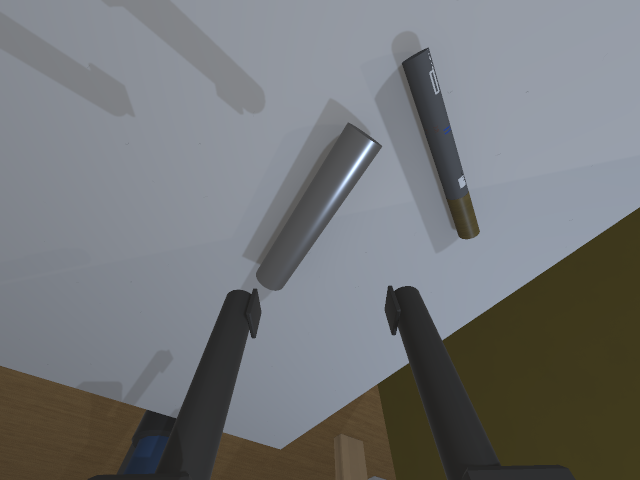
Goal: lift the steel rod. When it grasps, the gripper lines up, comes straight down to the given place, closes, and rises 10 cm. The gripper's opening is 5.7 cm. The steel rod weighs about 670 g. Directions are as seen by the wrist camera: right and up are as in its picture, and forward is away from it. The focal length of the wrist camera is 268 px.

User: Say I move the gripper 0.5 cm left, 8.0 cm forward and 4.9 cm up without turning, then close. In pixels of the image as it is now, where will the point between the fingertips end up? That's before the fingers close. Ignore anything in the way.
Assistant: (315, 210)

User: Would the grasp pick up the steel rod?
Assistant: No

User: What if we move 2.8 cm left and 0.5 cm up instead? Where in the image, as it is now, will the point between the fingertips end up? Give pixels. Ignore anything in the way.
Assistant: (259, 287)

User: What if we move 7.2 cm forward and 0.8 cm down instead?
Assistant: (321, 287)

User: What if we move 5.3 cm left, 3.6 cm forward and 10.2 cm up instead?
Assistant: (232, 111)

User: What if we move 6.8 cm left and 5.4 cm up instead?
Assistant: (173, 179)

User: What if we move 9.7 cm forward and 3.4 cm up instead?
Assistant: (321, 230)

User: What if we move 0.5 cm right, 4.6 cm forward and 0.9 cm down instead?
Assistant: (330, 297)

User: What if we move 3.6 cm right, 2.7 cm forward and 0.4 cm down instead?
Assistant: (386, 294)

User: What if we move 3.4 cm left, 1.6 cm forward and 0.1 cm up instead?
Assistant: (256, 290)
